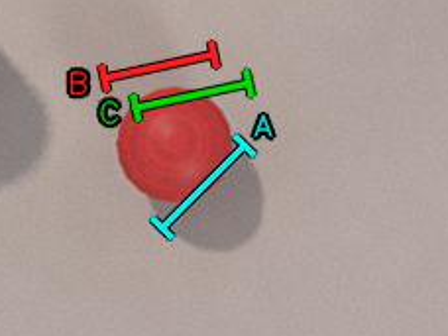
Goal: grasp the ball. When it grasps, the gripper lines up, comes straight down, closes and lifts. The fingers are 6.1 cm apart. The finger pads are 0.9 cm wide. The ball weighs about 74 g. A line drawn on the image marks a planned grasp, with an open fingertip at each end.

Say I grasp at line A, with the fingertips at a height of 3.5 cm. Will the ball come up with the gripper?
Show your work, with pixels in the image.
Open fingertips: (162, 228) and (244, 145)
Way in: clear.
The fingers overlap it by 1.7 cm from their tips.
They meet a corner or a slope.
That's too steep for friction to hold.
Answer: No
